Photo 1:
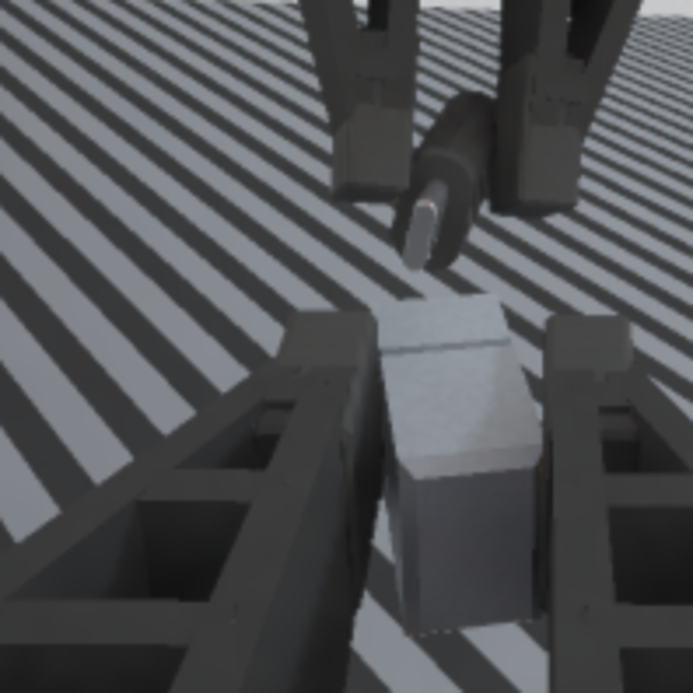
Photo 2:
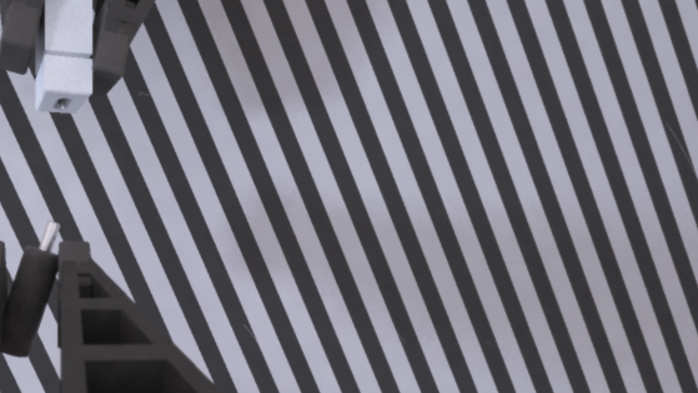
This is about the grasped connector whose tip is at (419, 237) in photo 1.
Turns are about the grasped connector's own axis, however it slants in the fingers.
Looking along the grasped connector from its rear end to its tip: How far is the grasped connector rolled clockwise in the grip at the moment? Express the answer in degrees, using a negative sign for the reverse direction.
-4
